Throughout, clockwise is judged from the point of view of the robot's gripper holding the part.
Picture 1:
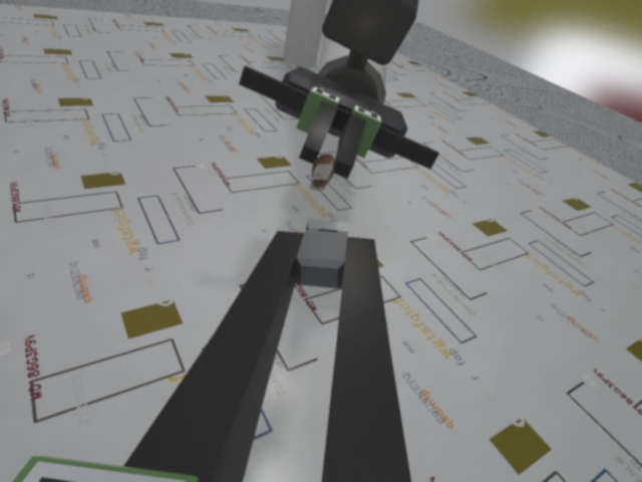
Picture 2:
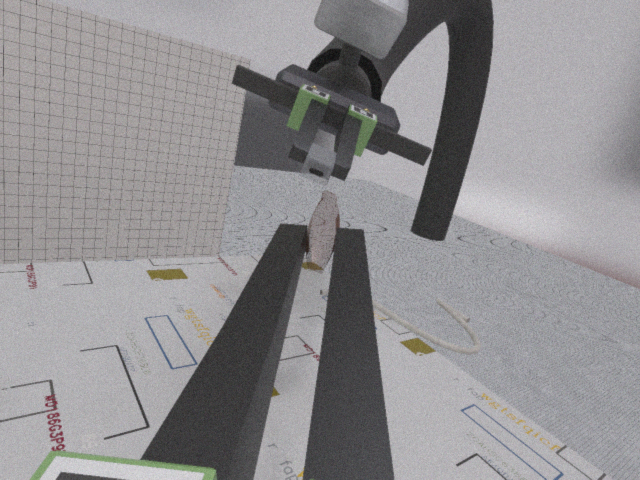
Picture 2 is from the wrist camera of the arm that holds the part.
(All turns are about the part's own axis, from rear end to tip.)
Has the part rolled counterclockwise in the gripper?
No
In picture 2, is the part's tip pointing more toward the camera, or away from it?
Away
